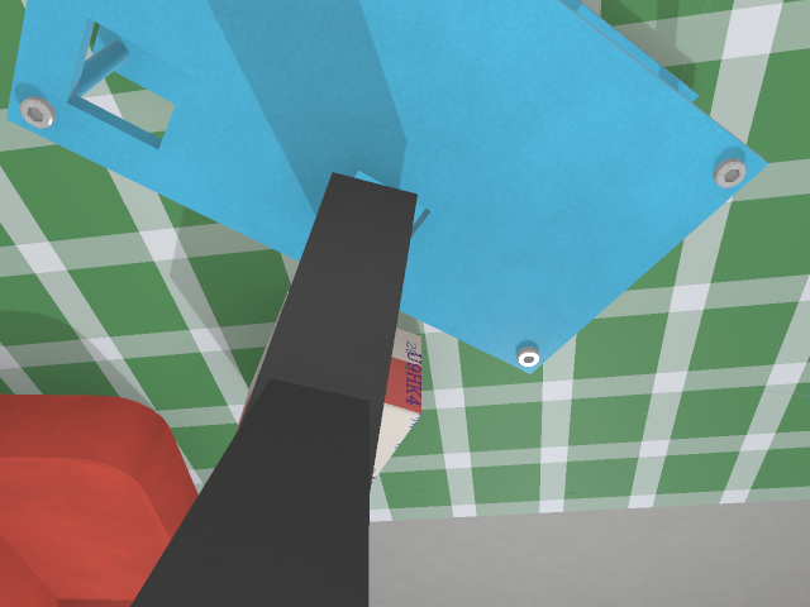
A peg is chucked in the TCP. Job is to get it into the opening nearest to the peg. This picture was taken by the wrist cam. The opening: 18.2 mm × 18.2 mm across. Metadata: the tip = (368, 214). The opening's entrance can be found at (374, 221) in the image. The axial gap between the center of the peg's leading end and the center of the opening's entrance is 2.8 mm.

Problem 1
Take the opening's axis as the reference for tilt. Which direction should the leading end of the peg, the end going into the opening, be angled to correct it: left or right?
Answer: left
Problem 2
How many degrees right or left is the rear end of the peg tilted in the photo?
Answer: 4° left.
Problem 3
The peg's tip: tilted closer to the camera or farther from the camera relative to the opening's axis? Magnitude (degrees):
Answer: Closer, 5°
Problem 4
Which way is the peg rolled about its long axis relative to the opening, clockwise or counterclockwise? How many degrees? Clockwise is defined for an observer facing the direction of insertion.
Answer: Counterclockwise, 19°
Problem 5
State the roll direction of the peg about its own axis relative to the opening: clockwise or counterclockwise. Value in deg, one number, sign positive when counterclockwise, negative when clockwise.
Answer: +19
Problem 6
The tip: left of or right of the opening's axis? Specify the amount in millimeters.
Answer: Left, 2 mm
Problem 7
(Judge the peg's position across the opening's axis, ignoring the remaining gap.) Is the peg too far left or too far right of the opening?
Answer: left
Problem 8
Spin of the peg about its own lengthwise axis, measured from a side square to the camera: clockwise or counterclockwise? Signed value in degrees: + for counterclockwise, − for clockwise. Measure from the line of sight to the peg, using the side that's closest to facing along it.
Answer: +1
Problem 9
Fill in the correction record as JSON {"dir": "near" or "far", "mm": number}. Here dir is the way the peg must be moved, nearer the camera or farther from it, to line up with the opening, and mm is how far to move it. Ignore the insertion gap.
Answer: {"dir": "far", "mm": 3}
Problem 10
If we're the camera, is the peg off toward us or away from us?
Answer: toward us
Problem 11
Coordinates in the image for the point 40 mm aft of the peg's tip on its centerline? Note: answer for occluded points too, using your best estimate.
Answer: (331, 355)
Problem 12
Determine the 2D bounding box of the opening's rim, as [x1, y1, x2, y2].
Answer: [319, 170, 431, 267]
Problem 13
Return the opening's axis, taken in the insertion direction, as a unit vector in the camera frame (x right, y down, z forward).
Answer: [0.02, -0.64, 0.77]
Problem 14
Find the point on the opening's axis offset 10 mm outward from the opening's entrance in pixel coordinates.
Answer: (371, 247)
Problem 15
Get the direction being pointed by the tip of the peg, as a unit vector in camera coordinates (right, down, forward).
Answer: [0.11, -0.70, 0.71]
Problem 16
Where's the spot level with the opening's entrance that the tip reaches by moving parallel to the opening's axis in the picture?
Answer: (369, 207)
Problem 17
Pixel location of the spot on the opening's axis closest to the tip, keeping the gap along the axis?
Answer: (373, 228)
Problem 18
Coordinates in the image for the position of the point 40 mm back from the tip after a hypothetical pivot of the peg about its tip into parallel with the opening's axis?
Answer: (350, 342)
